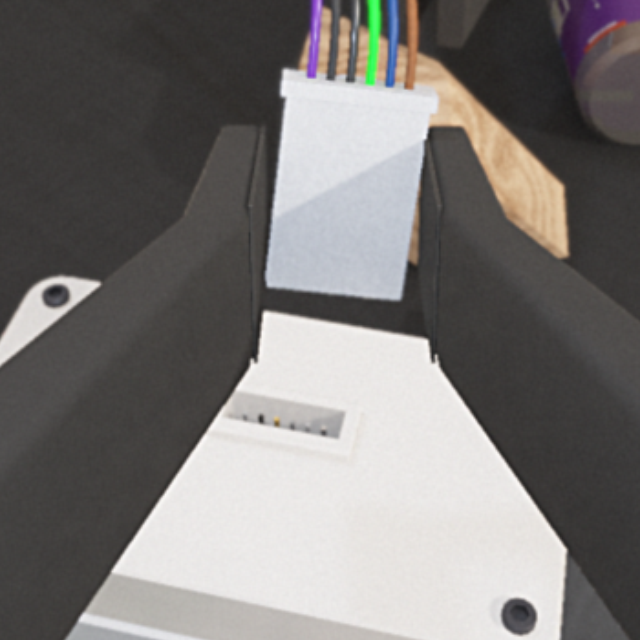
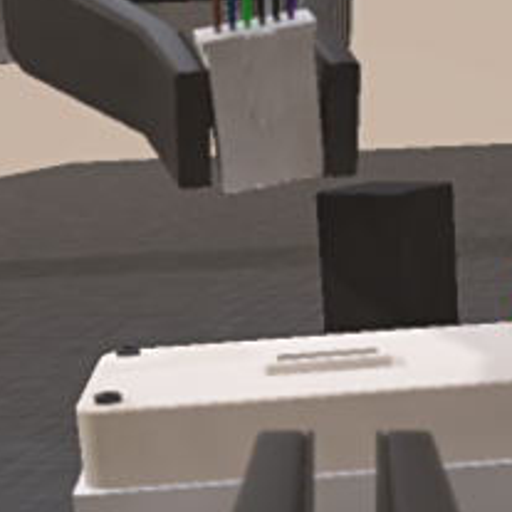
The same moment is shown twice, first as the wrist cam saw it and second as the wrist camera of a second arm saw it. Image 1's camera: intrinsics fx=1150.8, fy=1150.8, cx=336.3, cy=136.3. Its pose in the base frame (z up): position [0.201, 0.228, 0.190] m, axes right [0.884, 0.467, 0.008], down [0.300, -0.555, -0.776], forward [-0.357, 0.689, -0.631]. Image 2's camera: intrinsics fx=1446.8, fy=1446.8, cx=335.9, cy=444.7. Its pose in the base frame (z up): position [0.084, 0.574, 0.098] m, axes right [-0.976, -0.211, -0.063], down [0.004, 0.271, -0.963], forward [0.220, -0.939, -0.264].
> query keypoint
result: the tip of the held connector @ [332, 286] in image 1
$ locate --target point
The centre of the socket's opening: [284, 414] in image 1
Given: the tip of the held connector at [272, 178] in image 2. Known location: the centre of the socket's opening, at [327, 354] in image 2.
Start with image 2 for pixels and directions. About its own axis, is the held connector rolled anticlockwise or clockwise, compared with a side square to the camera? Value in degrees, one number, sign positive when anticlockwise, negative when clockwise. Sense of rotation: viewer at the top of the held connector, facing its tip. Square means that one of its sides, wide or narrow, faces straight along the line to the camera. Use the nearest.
12
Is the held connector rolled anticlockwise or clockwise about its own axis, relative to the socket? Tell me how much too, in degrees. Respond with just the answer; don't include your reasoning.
13 degrees anticlockwise
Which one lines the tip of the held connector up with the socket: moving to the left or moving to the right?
right
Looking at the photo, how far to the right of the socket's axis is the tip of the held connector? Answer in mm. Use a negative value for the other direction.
-7.8
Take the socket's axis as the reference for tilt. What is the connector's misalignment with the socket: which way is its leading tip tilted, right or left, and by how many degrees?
Right, 2 degrees
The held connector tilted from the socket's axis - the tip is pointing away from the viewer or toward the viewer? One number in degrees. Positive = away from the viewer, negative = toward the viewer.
23
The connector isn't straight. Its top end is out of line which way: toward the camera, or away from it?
toward
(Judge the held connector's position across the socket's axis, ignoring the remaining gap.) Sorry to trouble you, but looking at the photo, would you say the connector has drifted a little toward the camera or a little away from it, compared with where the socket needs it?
away
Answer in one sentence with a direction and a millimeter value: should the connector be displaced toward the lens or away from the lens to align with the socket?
It should be displaced 1.6 mm toward the lens.
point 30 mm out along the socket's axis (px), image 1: [279, 277]
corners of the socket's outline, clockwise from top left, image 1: [231, 389], [347, 410], [339, 440], [220, 417]
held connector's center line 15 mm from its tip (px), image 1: [346, 181]
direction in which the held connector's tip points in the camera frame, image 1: [-0.13, 0.95, 0.29]
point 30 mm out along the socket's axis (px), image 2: [316, 187]
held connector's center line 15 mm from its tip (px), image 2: [263, 100]
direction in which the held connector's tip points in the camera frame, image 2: [0.07, 0.78, 0.62]
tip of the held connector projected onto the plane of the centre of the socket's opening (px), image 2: [285, 355]
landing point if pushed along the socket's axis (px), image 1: [330, 432]
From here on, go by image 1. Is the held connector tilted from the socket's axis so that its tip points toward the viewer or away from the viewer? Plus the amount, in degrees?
22 degrees toward
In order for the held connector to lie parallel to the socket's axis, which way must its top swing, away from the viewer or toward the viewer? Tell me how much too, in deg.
22 degrees toward
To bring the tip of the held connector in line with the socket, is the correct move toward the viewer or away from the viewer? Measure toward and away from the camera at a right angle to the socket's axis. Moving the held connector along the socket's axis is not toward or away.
away
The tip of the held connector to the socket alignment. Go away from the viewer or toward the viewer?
away
